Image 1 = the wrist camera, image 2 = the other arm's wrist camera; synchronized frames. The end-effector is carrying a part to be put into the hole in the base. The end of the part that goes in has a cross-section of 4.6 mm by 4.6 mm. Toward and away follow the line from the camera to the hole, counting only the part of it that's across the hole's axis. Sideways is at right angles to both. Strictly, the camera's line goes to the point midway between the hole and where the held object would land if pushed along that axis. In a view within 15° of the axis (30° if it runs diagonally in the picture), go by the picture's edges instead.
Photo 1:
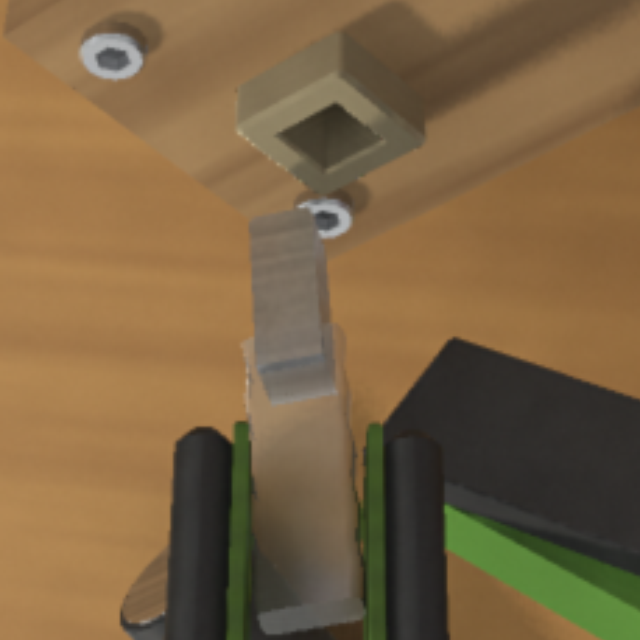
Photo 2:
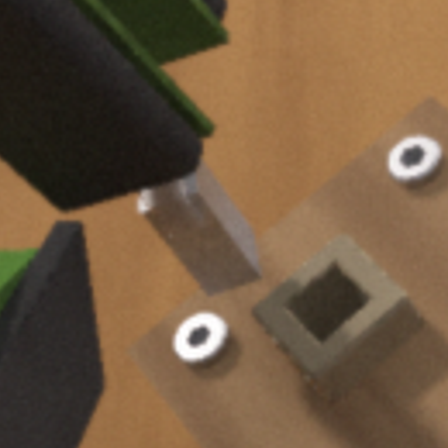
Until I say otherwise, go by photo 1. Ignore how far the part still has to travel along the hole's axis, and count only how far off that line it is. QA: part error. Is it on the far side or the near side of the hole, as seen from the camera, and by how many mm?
Far side, 7.3 mm

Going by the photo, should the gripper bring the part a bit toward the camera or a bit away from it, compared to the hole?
A bit toward the camera, 7.3 mm.

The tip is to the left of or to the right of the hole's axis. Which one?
left

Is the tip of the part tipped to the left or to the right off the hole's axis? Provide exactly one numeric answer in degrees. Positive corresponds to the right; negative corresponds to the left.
-3.6

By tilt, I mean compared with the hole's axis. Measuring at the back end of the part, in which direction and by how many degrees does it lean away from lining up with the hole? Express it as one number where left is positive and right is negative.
-3.6°

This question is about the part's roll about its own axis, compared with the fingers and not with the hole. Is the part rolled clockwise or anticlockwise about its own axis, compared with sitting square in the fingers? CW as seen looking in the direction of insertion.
anticlockwise

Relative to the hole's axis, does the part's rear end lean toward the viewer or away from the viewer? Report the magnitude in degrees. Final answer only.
toward, 3.4°

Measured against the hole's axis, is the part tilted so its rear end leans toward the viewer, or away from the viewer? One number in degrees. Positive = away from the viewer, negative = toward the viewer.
-3.4

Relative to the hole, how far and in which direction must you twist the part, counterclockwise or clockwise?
Twist it 26.4° counterclockwise.

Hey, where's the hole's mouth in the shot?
(331, 139)

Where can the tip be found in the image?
(287, 229)

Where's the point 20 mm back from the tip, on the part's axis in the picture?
(302, 466)

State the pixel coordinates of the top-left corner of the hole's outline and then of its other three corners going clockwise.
(278, 135), (336, 104), (383, 142), (325, 172)

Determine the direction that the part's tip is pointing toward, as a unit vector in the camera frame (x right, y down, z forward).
[-0.05, -0.65, 0.76]

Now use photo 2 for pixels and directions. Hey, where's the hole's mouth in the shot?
(326, 302)

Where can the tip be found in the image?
(234, 268)

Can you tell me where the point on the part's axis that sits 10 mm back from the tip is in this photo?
(183, 200)

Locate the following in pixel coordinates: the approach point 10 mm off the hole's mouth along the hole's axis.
(274, 229)

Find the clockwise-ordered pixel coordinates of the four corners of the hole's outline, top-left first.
(284, 305), (334, 262), (370, 298), (318, 342)

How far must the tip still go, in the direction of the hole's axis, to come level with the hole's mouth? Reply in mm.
2.2 mm

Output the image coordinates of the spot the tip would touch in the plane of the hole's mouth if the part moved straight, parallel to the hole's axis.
(246, 283)

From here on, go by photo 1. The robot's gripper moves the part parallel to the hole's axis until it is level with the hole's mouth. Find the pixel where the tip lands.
(287, 204)

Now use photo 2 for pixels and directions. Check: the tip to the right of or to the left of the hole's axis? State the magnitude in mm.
left, 4.2 mm
